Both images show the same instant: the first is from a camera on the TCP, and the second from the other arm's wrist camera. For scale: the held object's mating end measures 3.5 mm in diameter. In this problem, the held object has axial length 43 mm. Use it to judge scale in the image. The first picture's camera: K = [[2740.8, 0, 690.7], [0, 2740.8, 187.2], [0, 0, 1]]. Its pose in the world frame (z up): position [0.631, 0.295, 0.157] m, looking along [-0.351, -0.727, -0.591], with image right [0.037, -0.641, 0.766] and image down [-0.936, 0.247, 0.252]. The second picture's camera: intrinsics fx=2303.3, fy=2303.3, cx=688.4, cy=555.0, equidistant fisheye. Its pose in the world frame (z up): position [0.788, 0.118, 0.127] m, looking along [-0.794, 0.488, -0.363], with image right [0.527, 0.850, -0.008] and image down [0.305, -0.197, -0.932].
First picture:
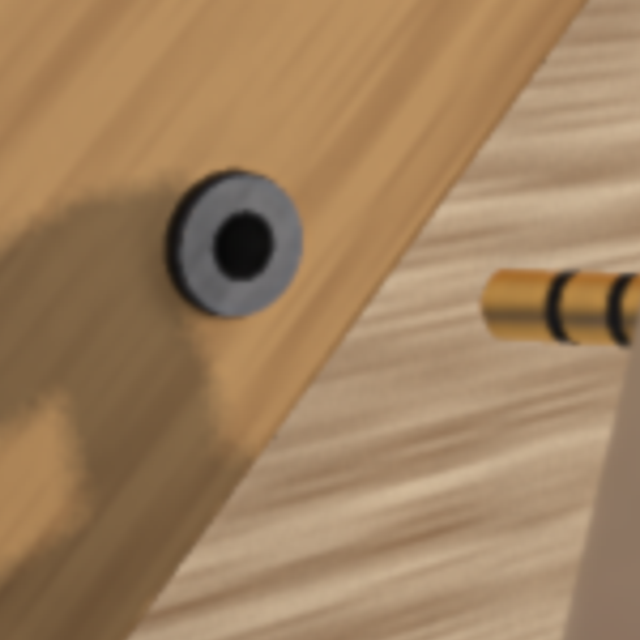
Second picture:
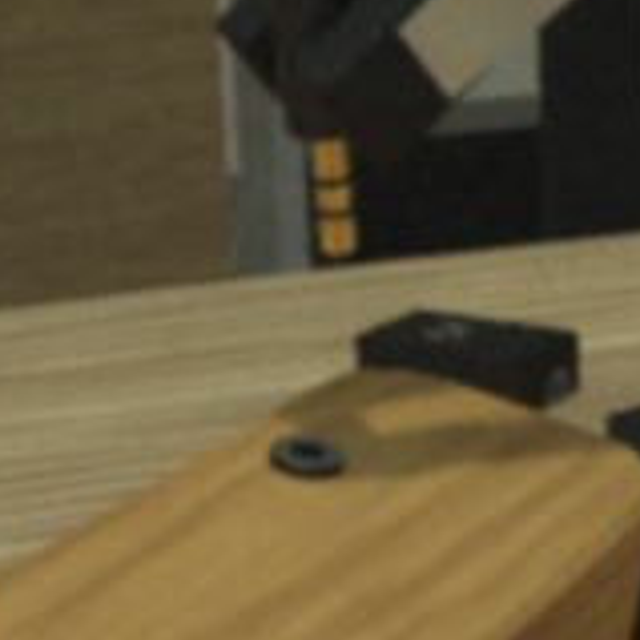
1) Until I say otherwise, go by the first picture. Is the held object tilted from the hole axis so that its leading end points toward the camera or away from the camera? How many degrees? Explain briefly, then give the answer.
If it were straight, the held object would be seen about 39° from end-on
It's seen about 53° from end-on
Its tail end leans 53 - 39 = 14° away from the camera, so its leading end points toward the camera
Final answer: 14° toward
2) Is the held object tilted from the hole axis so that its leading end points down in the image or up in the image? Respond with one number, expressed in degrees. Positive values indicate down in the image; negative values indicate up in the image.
8
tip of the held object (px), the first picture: (495, 303)
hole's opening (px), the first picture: (243, 246)
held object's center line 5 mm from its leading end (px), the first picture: (579, 307)
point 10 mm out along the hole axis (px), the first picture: (346, 270)
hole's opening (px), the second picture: (307, 451)
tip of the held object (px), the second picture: (340, 249)
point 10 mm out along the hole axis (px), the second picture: (321, 363)
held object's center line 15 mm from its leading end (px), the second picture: (326, 114)
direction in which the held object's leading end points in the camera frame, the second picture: [0.02, 0.81, 0.59]
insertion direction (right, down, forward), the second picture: [-0.21, 0.88, 0.43]
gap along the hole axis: 22.7 mm
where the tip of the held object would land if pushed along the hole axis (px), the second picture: (307, 451)
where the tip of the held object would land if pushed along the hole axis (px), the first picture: (243, 244)
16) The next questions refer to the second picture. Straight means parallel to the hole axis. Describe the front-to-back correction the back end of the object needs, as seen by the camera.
Leaning away from the camera
